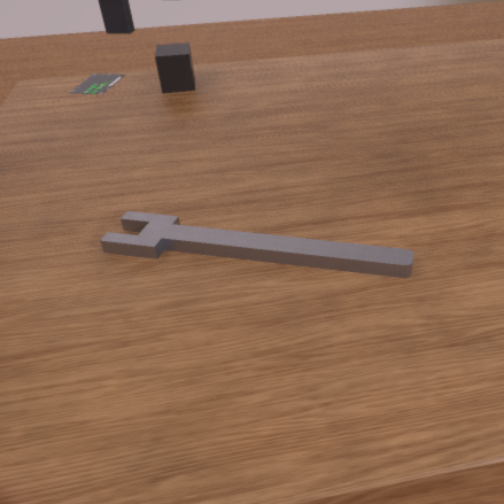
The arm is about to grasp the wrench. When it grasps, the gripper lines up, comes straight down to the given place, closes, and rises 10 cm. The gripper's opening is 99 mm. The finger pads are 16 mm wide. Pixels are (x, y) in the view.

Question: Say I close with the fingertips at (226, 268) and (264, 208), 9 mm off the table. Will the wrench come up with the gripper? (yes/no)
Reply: yes
